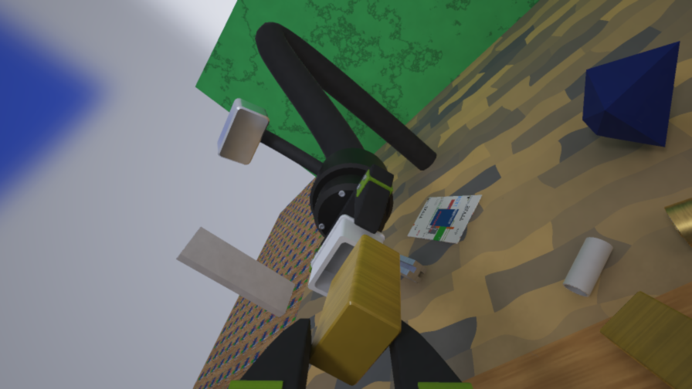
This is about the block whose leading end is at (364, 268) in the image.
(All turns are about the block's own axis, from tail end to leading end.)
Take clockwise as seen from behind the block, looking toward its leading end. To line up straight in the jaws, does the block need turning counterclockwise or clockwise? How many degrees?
counterclockwise, 28.8°
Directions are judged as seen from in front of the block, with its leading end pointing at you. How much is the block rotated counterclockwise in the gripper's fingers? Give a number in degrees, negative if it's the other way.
28.8
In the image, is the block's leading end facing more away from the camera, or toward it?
away
